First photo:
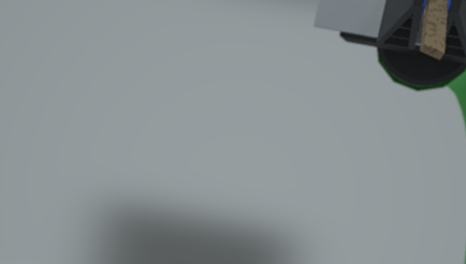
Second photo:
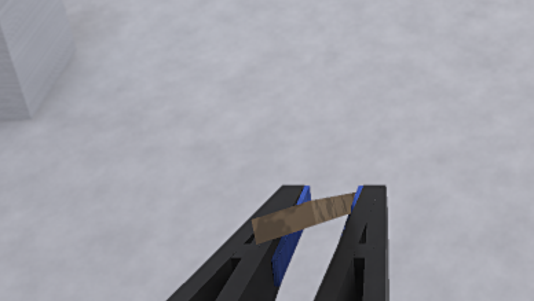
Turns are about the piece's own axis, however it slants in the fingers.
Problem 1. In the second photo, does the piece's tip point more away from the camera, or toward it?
away
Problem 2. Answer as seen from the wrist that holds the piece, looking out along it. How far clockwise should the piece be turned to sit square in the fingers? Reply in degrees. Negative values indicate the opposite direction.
18
